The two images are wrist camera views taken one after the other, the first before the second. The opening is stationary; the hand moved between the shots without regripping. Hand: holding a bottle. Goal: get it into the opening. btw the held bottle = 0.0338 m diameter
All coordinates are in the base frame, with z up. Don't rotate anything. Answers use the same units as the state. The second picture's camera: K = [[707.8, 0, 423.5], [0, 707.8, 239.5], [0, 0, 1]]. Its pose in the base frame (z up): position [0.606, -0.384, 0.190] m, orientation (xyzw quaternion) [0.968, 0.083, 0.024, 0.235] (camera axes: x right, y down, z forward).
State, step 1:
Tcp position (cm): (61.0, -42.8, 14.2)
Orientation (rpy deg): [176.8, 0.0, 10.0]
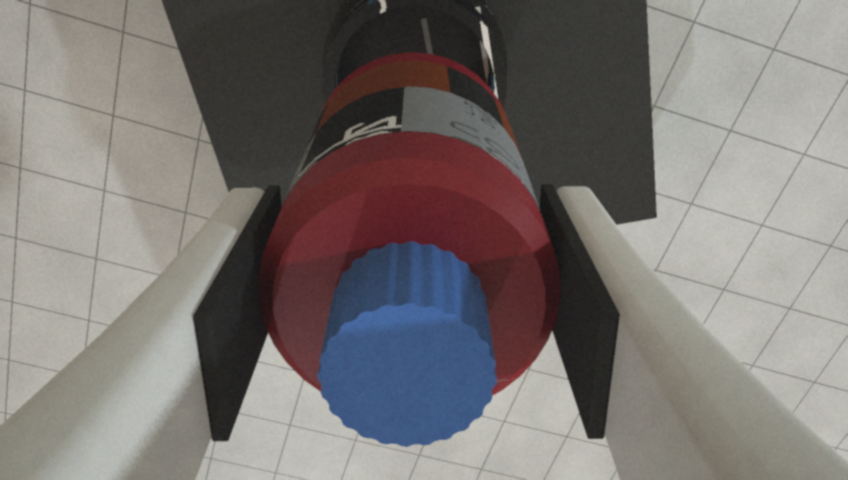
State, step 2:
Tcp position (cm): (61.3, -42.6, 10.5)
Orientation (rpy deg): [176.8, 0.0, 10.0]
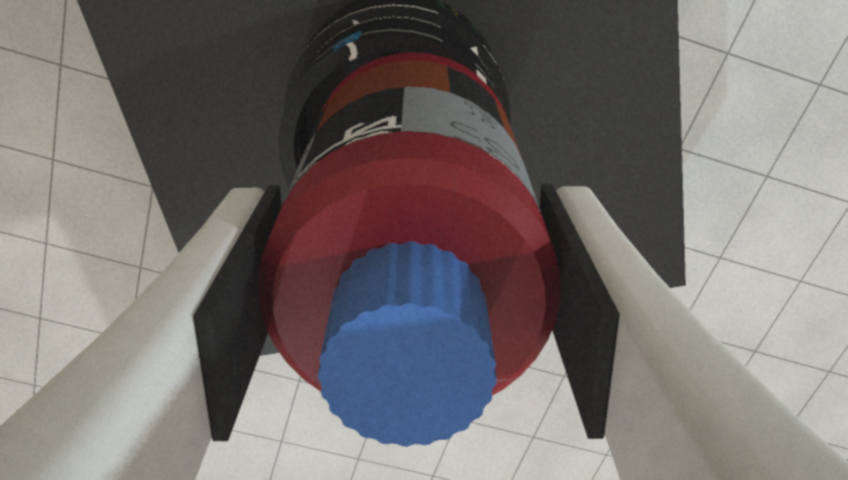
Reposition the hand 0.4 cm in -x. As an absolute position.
(60.9, -42.6, 10.5)

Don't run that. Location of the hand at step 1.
(61.0, -42.8, 14.2)
